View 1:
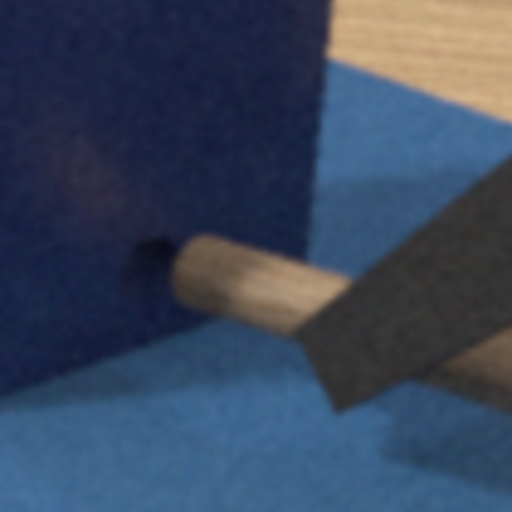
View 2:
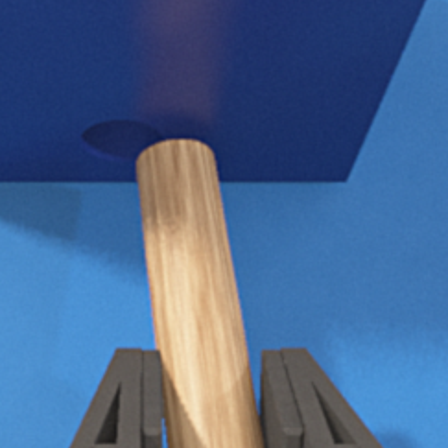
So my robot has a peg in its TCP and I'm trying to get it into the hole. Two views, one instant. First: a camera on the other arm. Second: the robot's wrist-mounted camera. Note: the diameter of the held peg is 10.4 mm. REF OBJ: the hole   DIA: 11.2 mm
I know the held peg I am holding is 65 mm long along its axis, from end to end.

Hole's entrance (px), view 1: (148, 272)
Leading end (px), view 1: (198, 272)
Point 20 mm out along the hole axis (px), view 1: (244, 324)
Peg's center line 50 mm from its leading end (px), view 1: (498, 366)
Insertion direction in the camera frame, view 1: [-0.58, -0.43, 0.69]
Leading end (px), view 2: (174, 162)
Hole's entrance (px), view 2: (122, 141)
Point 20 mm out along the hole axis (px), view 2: (119, 283)
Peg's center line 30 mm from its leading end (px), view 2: (205, 381)
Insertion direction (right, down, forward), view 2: [0.00, -0.87, 0.50]
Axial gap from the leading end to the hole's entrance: 2.7 mm
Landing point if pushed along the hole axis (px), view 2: (174, 144)
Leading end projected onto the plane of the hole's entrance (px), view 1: (185, 265)
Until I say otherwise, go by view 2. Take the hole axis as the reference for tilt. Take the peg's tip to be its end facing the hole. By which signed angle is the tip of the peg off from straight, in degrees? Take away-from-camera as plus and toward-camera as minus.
+6°
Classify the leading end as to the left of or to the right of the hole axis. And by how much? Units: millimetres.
Right, 7.0 mm
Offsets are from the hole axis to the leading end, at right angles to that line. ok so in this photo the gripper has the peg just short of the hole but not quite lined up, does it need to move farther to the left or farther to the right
farther to the left
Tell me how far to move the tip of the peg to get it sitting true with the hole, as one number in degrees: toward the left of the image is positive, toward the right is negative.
-6°
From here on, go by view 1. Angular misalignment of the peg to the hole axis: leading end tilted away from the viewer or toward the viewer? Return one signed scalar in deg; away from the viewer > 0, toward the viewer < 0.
-1
